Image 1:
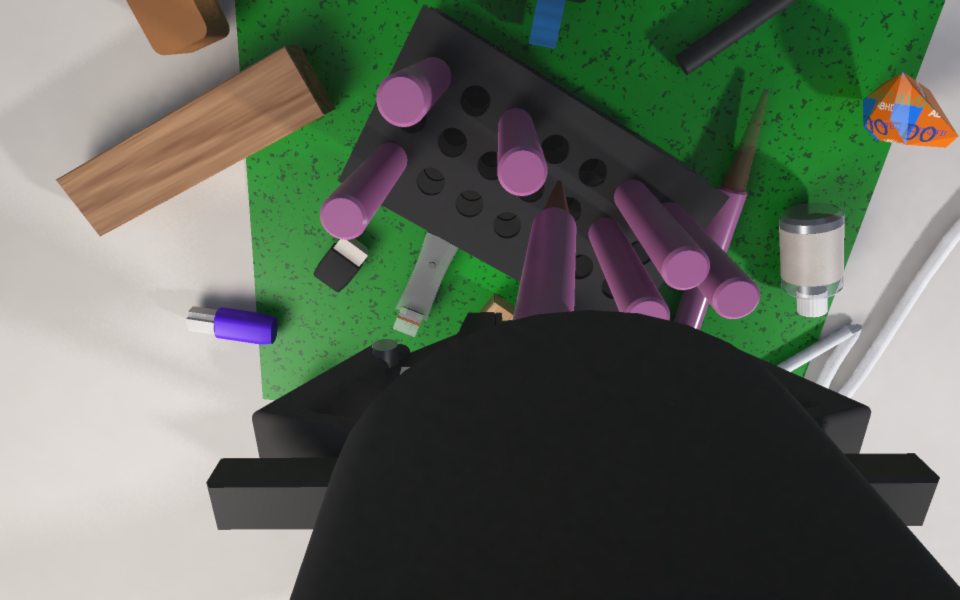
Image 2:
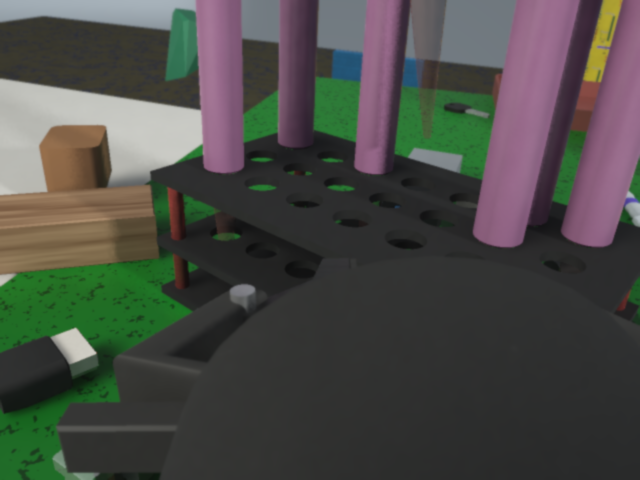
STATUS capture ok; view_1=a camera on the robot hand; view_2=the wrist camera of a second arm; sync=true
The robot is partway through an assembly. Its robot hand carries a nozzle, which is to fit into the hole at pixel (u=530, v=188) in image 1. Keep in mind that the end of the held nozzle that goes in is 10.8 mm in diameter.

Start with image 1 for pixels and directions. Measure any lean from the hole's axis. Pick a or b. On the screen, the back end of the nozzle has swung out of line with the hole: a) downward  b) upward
a
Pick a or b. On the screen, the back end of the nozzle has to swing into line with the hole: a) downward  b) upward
b
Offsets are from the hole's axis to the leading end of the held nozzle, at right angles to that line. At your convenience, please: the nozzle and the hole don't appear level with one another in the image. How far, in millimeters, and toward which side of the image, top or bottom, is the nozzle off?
Toward the top, 7 mm
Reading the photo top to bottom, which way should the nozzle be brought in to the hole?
Toward the bottom
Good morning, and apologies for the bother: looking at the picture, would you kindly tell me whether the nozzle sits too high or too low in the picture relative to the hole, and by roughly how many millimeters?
Too high, by 7 mm
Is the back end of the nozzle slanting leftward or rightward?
It slants leftward.
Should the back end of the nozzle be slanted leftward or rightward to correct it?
It should be slanted rightward.
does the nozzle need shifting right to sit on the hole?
no
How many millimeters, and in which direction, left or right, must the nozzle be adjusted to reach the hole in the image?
10 mm, left
